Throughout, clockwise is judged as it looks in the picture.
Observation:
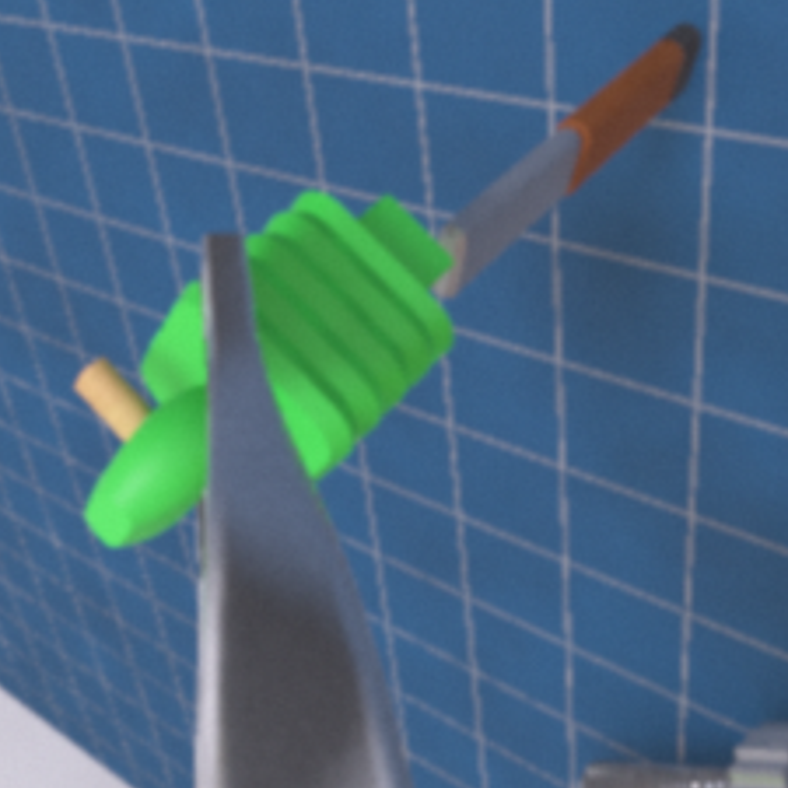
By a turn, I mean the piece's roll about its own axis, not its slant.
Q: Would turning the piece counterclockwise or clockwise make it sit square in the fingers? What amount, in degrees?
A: Counterclockwise, 25°
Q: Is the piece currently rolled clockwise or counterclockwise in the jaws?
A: Clockwise
